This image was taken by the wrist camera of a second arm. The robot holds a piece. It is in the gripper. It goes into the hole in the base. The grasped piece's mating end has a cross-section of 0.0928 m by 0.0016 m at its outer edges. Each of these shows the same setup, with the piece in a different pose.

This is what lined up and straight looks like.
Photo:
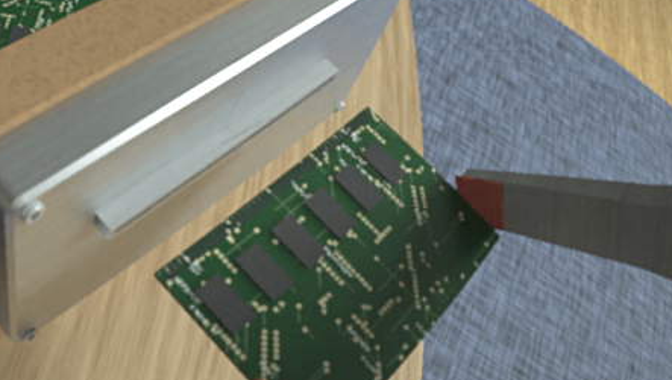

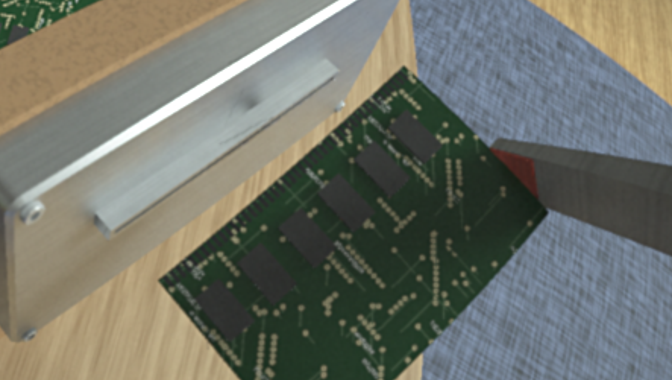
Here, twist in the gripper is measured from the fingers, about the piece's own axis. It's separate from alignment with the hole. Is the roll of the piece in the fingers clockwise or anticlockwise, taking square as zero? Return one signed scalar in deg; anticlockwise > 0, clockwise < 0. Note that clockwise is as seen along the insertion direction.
+6
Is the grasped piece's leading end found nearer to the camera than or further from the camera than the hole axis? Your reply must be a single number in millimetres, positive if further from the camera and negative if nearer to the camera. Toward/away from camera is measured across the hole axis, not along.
-5.8
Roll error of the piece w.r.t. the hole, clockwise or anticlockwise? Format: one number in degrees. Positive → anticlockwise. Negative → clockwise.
+21
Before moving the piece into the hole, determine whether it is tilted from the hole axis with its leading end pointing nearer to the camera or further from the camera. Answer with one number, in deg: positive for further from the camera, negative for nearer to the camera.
+2
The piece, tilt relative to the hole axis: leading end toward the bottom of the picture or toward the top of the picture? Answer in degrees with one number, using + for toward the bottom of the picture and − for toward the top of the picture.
-2
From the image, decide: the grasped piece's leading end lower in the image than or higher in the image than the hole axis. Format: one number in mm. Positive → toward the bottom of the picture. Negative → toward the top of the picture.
-5.2
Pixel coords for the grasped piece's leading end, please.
[291, 167]
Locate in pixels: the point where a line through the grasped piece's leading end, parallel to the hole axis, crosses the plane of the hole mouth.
[249, 126]

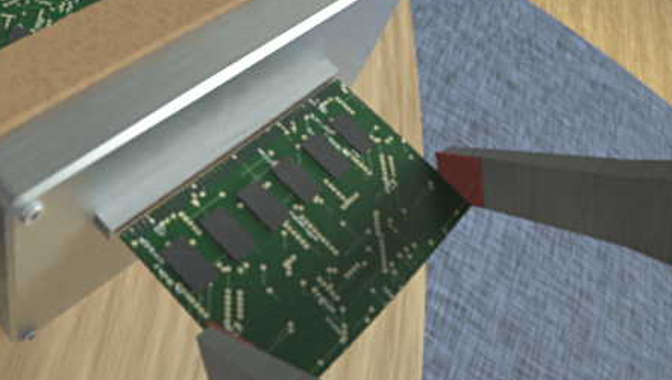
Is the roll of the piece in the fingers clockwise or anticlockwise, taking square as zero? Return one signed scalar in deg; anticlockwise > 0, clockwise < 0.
0
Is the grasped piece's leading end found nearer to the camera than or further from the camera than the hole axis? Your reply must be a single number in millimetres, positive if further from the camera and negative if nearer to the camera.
0.0
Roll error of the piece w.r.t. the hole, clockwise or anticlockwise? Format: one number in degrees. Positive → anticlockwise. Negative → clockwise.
0
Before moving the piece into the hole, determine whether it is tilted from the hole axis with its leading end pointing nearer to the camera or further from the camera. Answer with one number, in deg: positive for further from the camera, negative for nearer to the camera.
0
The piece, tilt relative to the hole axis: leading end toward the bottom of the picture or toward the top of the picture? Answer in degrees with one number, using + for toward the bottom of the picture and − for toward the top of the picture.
0
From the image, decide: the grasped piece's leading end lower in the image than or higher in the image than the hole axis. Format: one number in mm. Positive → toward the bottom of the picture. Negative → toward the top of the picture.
-0.1
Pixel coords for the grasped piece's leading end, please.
[243, 147]
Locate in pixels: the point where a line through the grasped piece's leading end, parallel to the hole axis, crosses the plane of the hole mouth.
[240, 144]

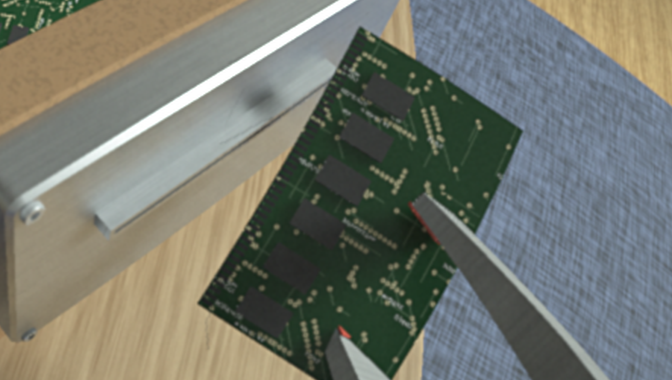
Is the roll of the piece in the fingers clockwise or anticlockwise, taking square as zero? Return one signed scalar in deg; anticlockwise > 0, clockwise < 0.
-25
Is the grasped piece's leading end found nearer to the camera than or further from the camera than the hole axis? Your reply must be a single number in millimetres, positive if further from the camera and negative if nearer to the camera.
+2.3
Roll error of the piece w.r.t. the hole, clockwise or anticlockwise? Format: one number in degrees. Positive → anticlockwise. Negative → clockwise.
+30
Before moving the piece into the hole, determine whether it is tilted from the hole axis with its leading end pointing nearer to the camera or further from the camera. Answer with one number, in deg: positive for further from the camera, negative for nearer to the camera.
-11
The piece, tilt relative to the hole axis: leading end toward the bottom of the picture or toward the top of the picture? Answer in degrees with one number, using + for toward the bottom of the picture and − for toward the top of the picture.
+13
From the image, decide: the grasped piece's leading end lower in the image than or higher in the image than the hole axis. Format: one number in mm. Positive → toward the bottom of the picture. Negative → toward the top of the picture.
-5.3
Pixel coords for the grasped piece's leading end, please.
[284, 160]
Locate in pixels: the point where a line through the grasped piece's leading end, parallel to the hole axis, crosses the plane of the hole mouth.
[254, 132]

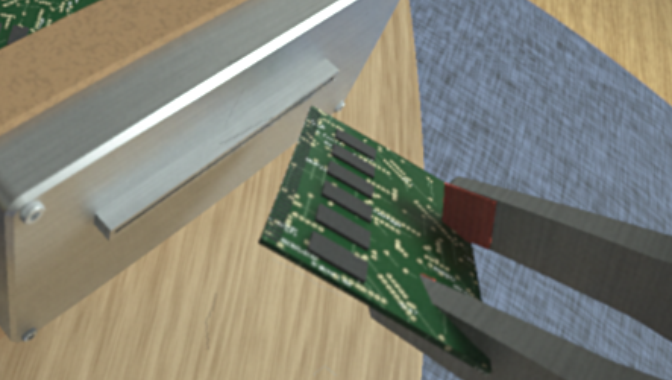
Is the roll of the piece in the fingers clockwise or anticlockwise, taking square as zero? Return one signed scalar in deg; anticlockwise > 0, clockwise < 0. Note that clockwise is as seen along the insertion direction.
-27
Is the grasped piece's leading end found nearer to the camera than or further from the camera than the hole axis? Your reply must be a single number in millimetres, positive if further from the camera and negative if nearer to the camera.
-8.9
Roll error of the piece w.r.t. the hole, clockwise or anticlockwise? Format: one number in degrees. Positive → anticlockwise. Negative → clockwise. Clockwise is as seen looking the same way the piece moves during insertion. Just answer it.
-27
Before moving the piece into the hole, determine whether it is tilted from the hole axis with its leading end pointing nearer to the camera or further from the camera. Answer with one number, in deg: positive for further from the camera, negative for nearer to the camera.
-14
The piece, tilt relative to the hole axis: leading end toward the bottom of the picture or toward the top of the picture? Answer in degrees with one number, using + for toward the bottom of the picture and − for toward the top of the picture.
+15
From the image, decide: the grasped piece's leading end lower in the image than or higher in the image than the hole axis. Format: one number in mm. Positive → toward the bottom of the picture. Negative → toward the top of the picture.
-7.0
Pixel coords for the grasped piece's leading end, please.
[291, 157]
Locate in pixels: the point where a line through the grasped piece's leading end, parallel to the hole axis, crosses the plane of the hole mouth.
[251, 119]

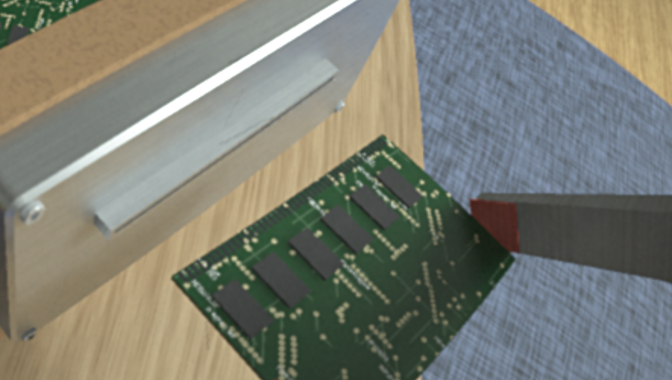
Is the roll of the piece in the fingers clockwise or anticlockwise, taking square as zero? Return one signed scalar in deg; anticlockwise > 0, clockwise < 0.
0
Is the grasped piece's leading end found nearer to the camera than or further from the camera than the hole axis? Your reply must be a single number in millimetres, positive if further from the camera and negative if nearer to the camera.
+3.3
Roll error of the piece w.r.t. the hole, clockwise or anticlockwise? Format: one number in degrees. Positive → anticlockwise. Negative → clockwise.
-5
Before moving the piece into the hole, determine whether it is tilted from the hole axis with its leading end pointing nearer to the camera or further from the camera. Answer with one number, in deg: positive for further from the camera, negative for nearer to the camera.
+6
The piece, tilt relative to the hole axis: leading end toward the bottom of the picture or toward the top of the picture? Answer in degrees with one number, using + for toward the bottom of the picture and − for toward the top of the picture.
+1
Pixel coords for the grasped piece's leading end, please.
[294, 196]
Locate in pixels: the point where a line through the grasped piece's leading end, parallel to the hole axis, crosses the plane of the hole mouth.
[243, 146]

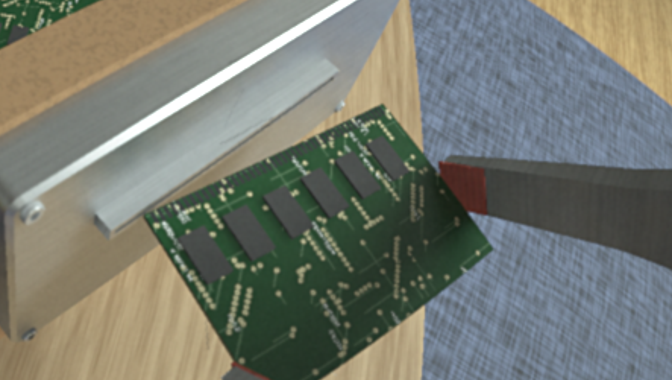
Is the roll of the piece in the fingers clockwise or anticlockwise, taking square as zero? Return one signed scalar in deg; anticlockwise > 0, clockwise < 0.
0
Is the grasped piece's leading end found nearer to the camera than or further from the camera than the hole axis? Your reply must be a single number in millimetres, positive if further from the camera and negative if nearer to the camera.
+6.6
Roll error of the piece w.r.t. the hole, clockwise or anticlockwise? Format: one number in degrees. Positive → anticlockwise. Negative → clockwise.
0
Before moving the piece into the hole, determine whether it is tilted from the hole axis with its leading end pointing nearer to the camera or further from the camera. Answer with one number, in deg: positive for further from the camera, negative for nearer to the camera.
+5
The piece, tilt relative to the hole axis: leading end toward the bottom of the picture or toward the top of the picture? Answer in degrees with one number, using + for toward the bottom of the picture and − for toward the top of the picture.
-9
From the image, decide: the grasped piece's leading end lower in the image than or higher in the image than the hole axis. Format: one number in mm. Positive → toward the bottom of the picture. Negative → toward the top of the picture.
-5.8
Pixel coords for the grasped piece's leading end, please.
[279, 152]
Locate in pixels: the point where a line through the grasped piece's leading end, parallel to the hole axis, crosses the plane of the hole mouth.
[258, 133]

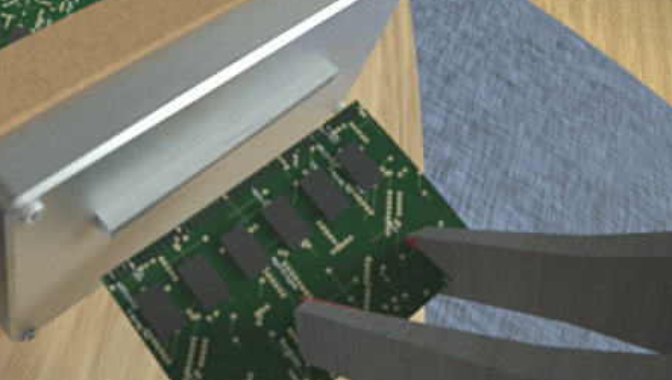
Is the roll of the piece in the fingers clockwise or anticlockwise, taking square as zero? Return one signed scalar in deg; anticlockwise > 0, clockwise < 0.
+26
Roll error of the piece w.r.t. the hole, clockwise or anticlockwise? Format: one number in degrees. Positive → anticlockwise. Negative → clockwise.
+16
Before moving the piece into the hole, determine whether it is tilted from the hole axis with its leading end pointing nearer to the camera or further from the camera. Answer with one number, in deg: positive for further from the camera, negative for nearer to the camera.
+3
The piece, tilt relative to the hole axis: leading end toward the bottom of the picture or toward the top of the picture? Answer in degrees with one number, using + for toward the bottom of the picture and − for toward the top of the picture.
-6
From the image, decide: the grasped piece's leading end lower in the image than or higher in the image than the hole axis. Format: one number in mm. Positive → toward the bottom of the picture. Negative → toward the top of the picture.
+8.6
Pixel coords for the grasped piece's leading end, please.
[238, 184]
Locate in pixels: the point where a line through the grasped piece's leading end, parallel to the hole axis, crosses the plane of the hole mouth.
[220, 167]
